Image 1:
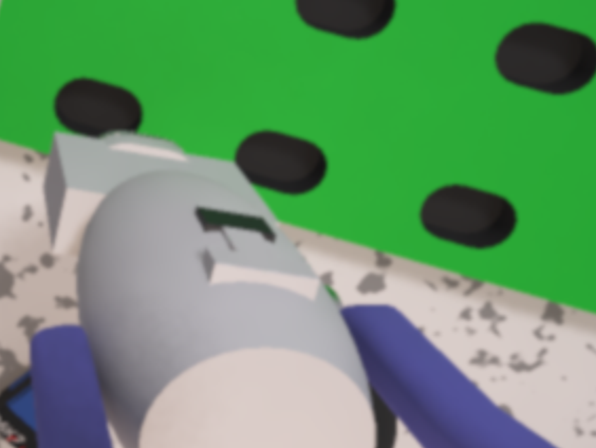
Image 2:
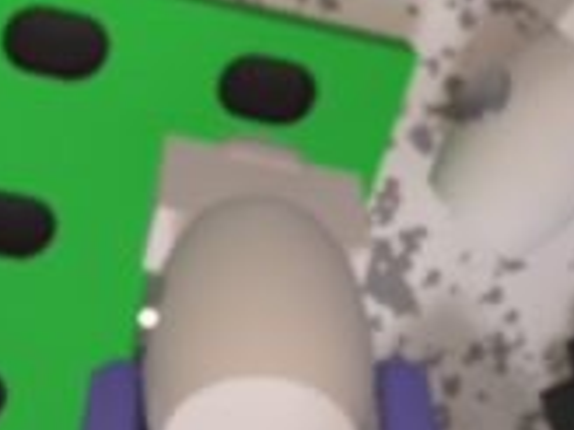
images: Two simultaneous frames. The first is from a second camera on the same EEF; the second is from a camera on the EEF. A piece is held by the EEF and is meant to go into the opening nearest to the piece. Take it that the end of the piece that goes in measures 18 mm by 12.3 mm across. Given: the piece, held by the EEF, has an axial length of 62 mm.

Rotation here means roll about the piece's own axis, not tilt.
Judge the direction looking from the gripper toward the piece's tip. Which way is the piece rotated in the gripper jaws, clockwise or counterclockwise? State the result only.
clockwise

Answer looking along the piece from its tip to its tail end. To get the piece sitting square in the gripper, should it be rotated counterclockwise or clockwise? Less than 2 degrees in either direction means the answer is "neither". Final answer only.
clockwise
